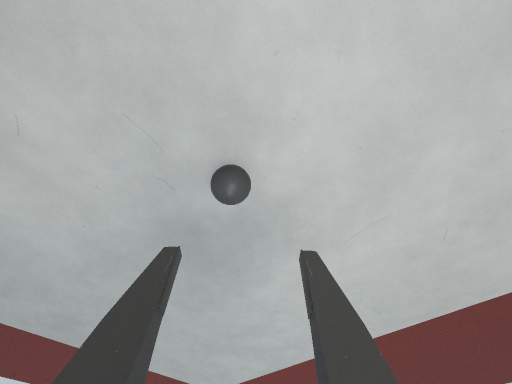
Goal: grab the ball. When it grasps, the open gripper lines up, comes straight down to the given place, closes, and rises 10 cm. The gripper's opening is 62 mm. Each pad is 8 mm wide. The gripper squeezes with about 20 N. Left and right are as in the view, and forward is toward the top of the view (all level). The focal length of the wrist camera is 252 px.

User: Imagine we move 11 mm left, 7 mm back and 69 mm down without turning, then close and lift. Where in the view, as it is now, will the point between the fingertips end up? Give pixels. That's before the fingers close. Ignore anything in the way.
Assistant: [231, 187]

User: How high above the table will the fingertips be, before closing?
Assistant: 18 mm

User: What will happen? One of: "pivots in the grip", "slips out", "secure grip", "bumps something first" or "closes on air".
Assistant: secure grip

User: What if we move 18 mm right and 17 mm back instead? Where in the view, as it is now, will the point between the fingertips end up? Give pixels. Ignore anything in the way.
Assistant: [273, 272]

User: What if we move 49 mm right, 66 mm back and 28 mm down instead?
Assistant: [309, 280]

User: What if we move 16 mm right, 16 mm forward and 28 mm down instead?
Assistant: [270, 195]

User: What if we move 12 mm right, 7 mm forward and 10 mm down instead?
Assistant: [263, 230]

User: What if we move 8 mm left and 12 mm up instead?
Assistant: [223, 271]

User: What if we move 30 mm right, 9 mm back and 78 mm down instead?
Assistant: [284, 182]

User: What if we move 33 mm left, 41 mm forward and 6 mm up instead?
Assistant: [154, 196]

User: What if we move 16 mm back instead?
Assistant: [241, 271]
